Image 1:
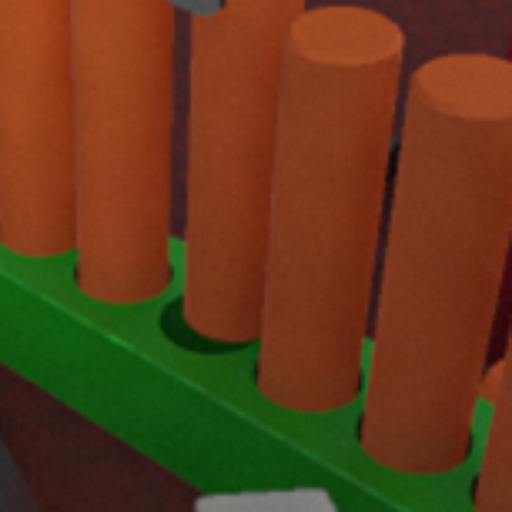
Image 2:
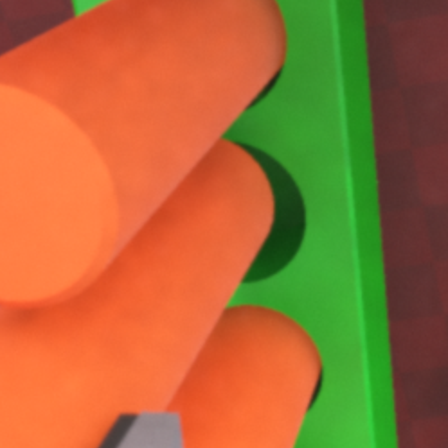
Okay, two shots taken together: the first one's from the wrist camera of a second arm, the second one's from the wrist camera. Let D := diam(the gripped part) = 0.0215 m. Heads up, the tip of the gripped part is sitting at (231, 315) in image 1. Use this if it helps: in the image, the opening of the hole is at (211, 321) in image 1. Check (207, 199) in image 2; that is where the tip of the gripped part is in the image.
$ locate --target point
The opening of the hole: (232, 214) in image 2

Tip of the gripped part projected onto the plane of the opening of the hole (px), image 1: (231, 320)
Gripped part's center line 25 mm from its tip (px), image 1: (236, 223)
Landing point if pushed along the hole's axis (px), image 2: (210, 196)
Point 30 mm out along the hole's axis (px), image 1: (216, 211)
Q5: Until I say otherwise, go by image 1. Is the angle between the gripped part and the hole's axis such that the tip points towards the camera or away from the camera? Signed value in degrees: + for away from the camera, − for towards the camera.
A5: 0.0
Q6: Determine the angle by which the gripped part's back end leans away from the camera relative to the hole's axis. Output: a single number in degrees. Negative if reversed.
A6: 0.0
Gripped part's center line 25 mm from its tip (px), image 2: (166, 253)
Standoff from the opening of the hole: 1.6 mm
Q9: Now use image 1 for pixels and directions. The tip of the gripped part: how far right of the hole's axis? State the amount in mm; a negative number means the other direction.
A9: +4.4
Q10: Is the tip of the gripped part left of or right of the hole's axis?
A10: Right
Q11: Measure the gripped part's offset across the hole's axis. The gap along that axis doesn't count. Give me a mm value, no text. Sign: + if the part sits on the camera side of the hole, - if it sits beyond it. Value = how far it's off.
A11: -0.7
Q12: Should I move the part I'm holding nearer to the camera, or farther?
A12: I should move it nearer.
